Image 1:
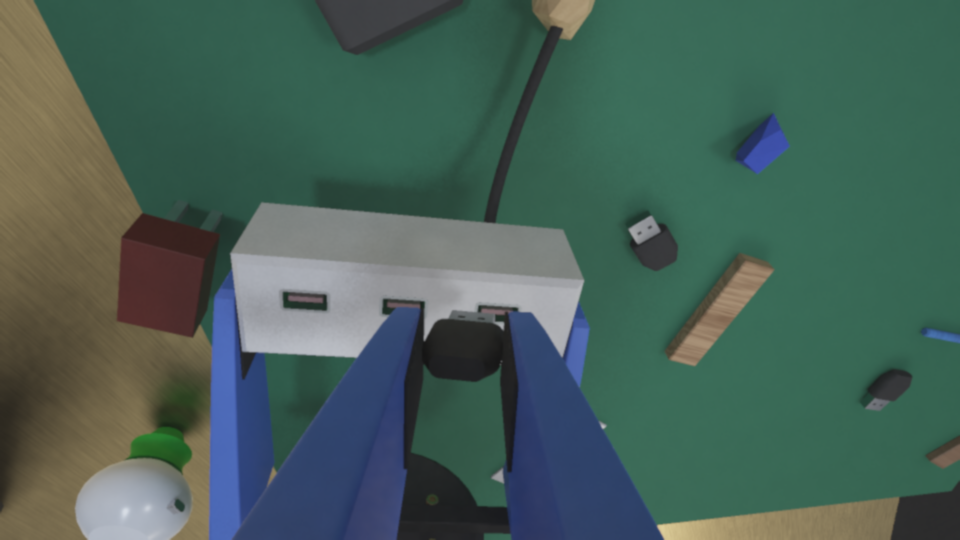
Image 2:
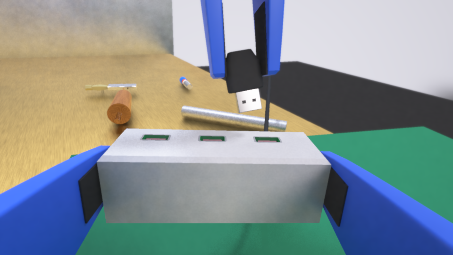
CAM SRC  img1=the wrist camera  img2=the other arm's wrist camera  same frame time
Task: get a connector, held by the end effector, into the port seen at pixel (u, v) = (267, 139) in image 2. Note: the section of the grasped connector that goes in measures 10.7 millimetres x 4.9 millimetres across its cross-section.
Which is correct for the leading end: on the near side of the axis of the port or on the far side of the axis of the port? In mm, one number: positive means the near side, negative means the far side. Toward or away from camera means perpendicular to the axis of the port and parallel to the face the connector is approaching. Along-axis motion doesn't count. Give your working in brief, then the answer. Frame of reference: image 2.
Image 2: leading end at [249, 110], port at [267, 139]
Image 1: leading end at [473, 320], port at [497, 313]
Let g be the gap along the axis, d the offset away from image 2's camera, and s the offset to the right in image 2
s ≈ -9.1 mm
In image 2 it looks 12.3 mm out along the axis: 0.92 g + 0.39 d + 0.02 s = 12.3
In image 1 it looks 0.8 mm out along the axis: 0.61 g - 0.71 d + 0.36 s = 0.8
Solving: g = 11.7 mm, d = 4.3 mm
=> -4.3

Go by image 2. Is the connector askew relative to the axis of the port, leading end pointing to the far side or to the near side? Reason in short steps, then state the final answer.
If it were straight, the connector would be seen about 73° from end-on
It's seen about 88° from end-on
Its rear end leans 88 - 73 = 15° to the far side, so its leading end points to the near side
=> near side

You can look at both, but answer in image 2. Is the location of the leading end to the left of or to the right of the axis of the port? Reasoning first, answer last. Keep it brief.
Leading end at [249, 110], port at [267, 139]
Gap along the axis ≈ 11.6 mm
Pushed straight in, it lands at [248, 134]
Its miss has a component of 19.6 px left
Scale that way ≈ 2.15 px/mm
Offset = 19.6 / 2.15 = 9.1 mm
=> left

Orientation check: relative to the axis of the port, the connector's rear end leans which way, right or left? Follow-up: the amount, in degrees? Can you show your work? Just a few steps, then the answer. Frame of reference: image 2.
Leading end at [249, 110]
20 mm back along its center line: [242, 67]
If it were straight, that would be at [253, 66]
The difference has a component of 11.6 px left
At about 2.24 px/mm, that's 11.6 / 2.24 = 5.2 mm
Its rear end leans asin(5.2 / 20) = 15° that way, so its leading end points right
=> left, 15°

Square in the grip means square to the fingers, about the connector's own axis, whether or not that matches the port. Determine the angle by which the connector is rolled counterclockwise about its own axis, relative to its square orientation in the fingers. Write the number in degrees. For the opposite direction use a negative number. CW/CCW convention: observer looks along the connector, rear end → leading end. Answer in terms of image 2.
-1

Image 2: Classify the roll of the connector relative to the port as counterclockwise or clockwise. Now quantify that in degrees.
counterclockwise, 4°

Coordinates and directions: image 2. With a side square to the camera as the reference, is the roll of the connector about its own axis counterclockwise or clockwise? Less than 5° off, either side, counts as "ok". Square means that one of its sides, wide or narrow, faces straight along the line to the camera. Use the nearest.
counterclockwise
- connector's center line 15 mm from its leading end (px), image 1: [464, 344]
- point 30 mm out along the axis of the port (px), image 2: [274, 73]
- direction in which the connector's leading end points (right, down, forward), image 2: [0.18, 0.98, 0.08]
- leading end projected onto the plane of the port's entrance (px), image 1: [470, 293]

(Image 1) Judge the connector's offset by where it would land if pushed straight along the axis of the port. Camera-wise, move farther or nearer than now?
Farther

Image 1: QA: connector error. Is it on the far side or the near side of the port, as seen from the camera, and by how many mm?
Near side, 7.8 mm
